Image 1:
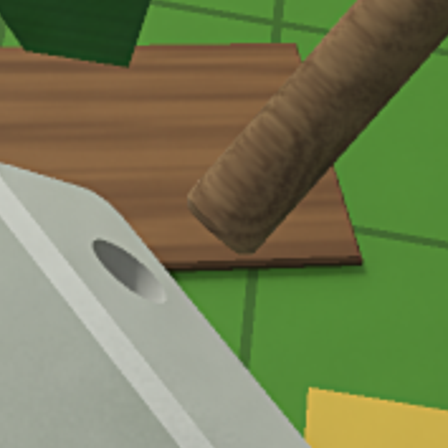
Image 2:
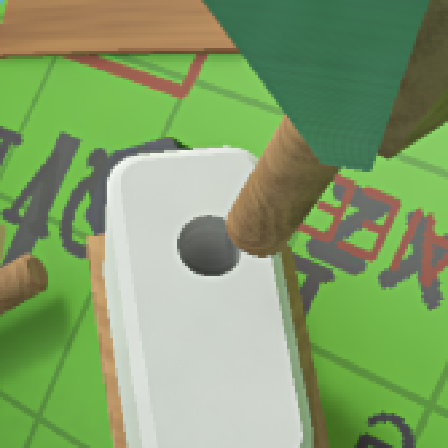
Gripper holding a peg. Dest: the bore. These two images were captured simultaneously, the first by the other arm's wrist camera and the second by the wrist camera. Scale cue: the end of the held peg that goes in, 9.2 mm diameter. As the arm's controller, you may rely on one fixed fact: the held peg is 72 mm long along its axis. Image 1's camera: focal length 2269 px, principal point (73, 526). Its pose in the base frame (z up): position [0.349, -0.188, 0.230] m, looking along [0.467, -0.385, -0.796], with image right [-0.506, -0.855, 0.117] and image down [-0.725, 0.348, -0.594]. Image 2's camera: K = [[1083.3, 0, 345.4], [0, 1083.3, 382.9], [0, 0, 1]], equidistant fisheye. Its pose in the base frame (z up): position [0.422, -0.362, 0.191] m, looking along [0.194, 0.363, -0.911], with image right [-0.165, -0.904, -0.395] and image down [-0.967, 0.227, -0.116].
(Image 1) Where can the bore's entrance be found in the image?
(129, 271)
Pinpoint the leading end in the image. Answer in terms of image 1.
(214, 230)
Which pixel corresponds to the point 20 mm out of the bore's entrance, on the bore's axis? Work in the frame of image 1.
(252, 122)
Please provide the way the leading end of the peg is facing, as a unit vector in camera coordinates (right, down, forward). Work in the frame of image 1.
[-0.65, 0.72, 0.24]
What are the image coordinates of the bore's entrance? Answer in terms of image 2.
(210, 245)
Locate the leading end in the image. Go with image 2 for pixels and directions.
(256, 230)
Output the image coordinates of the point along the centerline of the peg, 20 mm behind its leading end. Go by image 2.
(303, 157)
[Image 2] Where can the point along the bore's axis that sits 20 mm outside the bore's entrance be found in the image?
(227, 189)
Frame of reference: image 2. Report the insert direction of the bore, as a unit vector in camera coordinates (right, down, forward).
[-0.22, 0.24, 0.94]
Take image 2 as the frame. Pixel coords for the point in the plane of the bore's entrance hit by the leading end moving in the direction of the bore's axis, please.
(247, 250)
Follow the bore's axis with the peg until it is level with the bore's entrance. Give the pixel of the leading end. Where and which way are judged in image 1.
(166, 287)
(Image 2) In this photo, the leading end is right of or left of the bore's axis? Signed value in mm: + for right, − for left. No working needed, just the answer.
5.4
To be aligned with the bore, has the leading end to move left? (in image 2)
Yes
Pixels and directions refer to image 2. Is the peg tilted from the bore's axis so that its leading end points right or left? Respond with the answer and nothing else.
Left
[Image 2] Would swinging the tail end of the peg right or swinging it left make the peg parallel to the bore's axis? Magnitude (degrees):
Left, 6°
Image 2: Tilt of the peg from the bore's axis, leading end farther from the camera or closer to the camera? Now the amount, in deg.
Closer, 8°
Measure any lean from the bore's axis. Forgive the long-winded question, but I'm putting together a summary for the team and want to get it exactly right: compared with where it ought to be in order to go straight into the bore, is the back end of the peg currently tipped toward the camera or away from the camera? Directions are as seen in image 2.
Away
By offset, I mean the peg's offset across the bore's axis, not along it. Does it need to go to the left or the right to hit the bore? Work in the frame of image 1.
left
